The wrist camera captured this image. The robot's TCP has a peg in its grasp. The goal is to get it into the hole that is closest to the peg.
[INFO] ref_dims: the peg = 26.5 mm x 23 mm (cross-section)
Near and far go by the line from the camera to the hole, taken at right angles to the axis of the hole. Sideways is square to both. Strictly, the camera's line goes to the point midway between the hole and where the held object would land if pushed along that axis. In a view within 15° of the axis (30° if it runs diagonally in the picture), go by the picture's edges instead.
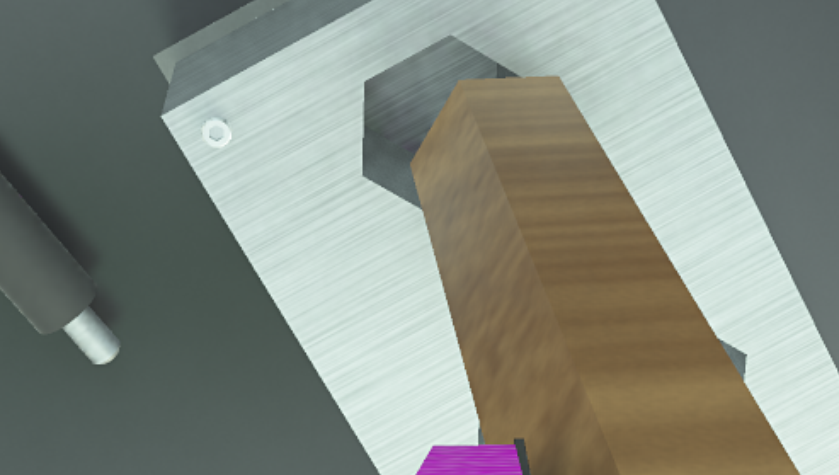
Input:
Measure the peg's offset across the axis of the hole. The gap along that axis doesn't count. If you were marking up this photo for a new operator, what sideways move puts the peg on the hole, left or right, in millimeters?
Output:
Left, 5.8 mm
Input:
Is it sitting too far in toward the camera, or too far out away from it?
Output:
Too far out away from it
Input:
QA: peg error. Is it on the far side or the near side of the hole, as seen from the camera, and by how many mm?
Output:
Far side, 4.7 mm
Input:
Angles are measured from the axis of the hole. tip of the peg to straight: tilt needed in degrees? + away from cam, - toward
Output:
+5°
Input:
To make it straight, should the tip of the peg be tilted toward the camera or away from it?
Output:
The tip should be tilted 5° away from the camera.
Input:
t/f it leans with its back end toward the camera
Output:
false
